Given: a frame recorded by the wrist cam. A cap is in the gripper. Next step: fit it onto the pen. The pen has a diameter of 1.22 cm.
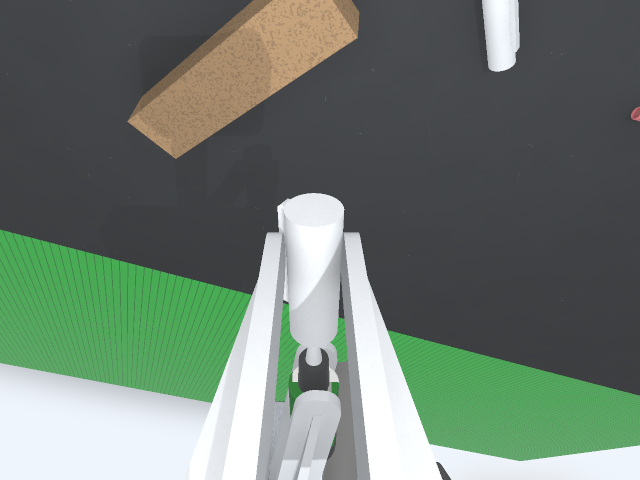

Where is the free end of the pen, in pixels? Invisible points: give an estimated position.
(313, 342)

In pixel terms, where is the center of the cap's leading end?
(313, 328)

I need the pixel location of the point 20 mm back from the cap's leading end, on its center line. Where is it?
(313, 285)

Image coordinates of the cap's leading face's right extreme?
(337, 328)

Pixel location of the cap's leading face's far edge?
(313, 310)

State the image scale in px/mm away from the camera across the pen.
2.3

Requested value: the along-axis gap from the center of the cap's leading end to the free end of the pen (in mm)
9.4

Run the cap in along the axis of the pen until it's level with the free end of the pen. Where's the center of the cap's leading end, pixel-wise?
(313, 346)

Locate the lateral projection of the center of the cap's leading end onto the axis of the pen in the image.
(313, 323)

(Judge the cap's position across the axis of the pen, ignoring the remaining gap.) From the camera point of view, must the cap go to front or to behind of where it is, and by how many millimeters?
To behind, 1.9 mm

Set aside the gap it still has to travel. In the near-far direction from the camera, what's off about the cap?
It's too near the camera.
